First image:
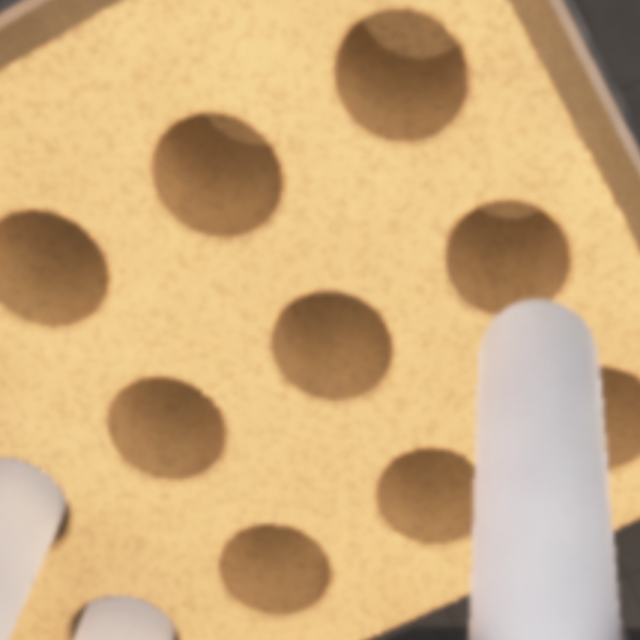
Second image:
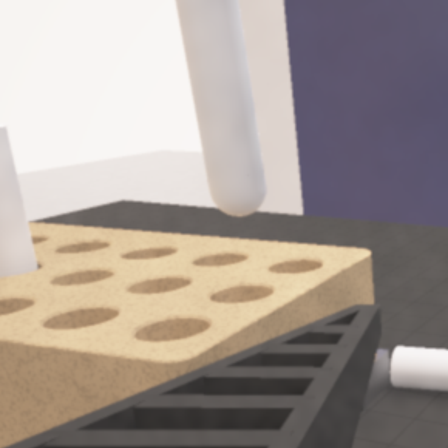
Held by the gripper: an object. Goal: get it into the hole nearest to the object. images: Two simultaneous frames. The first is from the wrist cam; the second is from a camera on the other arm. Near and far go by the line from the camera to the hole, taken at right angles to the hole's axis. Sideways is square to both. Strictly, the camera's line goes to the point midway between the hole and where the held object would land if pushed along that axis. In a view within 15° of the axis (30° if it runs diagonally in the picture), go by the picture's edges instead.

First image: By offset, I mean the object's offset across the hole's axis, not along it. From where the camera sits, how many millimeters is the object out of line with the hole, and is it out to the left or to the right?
3.7 mm, to the right

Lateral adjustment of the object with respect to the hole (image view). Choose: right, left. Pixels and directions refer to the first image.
Left

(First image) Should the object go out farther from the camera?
Yes

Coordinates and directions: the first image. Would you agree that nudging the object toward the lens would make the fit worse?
Yes

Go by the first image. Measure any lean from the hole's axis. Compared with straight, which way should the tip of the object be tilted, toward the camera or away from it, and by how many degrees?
Away from the camera, 3°
